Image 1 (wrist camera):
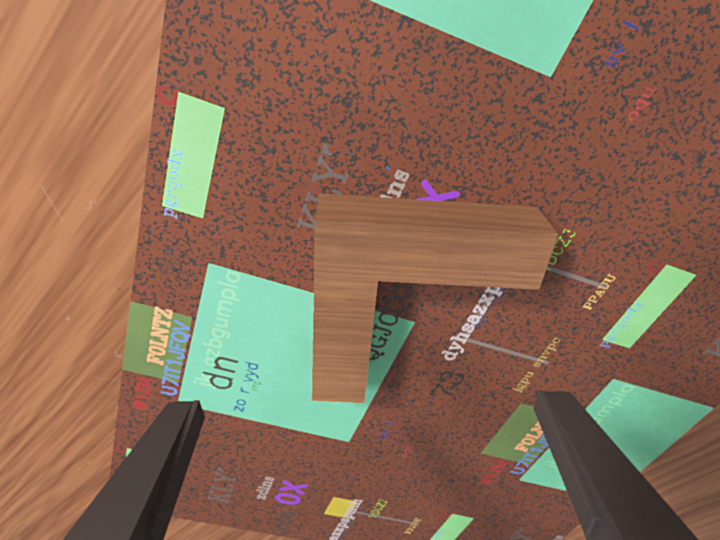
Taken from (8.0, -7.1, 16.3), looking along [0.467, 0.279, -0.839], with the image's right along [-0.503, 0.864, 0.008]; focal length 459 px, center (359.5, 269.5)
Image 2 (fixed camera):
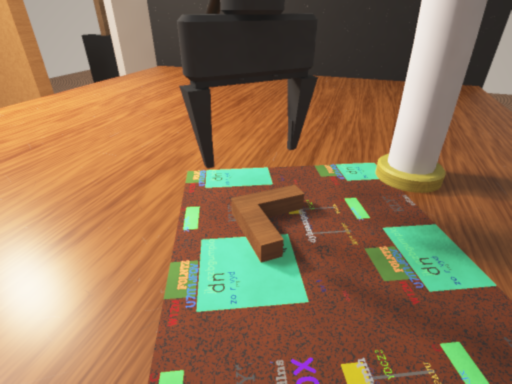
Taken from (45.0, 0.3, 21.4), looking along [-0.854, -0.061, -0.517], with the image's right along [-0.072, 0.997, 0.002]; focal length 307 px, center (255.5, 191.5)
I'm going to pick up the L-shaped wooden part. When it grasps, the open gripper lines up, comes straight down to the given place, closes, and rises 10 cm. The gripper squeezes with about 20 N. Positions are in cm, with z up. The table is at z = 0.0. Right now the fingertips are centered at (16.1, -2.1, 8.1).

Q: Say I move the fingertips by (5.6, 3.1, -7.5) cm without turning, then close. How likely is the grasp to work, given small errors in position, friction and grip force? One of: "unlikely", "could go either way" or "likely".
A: likely

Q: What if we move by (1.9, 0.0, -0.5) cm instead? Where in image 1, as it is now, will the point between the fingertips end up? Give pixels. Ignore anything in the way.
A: (335, 427)

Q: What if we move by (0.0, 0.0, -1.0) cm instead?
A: (367, 376)

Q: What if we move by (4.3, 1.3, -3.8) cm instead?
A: (337, 402)

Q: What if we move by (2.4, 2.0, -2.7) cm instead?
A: (381, 401)
